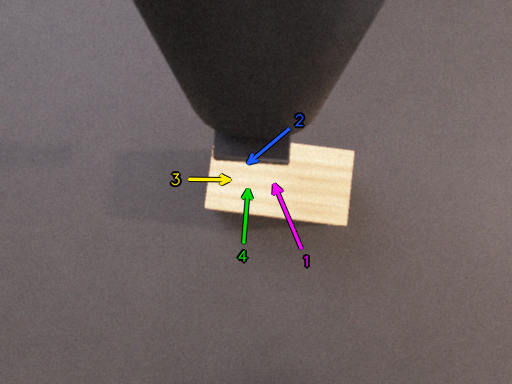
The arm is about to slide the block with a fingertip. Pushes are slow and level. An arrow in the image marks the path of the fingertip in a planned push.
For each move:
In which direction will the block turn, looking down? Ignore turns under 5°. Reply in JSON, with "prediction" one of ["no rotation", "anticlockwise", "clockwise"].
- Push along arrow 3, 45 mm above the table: {"prediction": "no rotation"}
